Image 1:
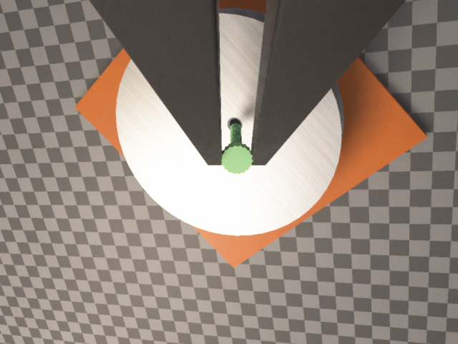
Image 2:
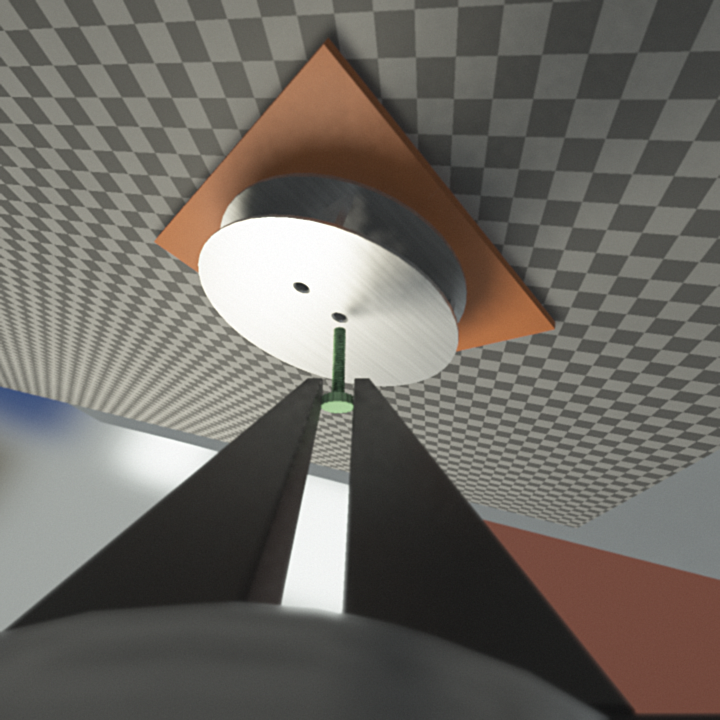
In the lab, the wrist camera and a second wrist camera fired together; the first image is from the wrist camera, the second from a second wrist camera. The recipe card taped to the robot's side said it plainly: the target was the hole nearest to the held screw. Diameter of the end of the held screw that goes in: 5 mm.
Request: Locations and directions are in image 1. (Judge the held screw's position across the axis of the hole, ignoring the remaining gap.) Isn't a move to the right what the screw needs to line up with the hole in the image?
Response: No
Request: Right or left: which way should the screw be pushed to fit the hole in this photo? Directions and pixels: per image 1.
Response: It should be pushed to the left.
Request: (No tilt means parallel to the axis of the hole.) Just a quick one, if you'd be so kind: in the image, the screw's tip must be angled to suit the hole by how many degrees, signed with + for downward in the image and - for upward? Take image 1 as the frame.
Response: +2°
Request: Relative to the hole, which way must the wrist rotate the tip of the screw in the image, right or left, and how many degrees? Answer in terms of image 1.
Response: Right, 16 degrees
